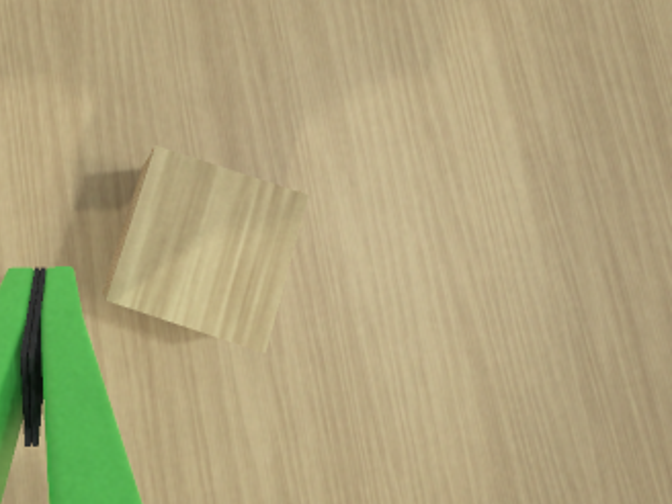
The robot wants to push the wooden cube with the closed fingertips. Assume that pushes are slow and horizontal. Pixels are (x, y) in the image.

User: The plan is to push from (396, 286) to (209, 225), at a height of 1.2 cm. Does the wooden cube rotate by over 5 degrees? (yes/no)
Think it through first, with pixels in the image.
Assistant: In the image, it goes mostly left.
The center of mass is at (195, 248).
The push's line passes above the center of mass.
Pushing left, above the center of mass, turns it counterclockwise.
Answer: yes
